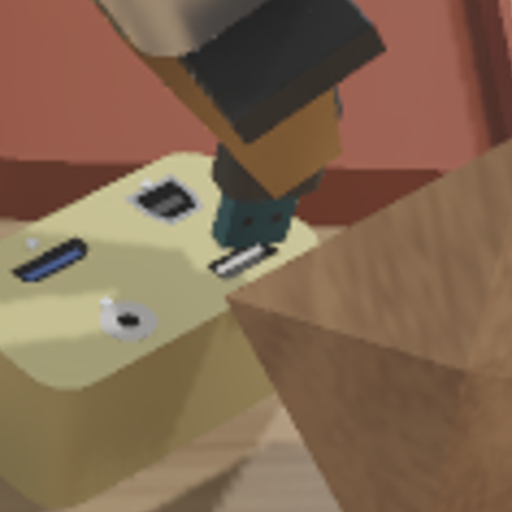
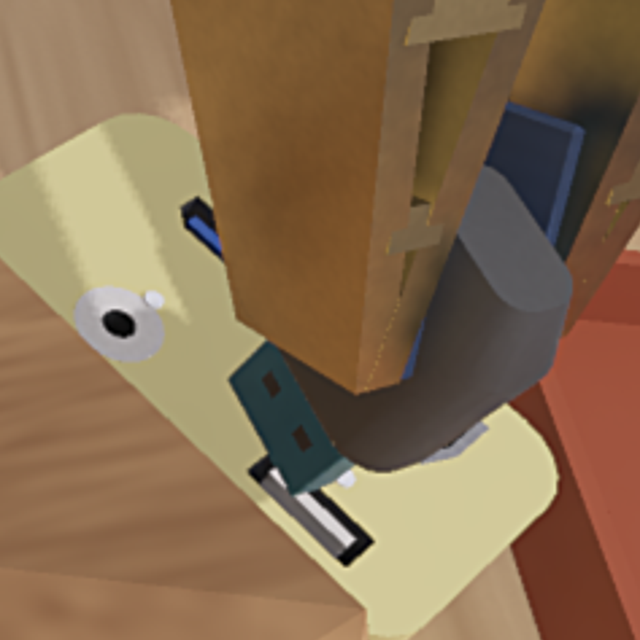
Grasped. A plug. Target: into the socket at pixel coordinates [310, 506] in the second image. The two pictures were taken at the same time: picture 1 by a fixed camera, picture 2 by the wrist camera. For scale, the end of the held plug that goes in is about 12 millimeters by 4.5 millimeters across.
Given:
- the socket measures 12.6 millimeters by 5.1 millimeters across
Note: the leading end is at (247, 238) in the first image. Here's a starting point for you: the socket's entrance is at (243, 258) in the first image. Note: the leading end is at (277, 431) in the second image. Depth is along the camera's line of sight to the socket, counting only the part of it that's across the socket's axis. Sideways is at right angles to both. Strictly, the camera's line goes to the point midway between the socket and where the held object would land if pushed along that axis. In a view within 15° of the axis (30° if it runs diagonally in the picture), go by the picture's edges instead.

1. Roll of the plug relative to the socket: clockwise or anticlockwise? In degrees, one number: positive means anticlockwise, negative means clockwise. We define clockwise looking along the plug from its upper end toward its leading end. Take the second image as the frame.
-17
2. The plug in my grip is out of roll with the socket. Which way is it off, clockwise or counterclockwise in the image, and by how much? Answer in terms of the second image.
Clockwise, by 17°.
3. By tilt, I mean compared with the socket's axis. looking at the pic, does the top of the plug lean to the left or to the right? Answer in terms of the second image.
right
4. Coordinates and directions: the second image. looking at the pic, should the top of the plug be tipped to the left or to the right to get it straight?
left
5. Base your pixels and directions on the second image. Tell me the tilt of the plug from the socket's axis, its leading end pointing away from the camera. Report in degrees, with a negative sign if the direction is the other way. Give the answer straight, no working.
5
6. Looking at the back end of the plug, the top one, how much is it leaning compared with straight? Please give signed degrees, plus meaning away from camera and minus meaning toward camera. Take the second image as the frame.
-5°
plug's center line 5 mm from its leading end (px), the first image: (254, 214)
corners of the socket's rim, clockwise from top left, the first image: (204, 265), (260, 235), (281, 251), (226, 281)
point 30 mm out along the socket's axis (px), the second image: (479, 323)
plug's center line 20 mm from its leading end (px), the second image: (396, 327)
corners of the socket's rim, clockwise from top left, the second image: (243, 471), (276, 445), (377, 541), (345, 569)
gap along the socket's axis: 1.12 cm
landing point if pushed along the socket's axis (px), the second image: (227, 492)
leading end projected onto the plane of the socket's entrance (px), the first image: (241, 290)
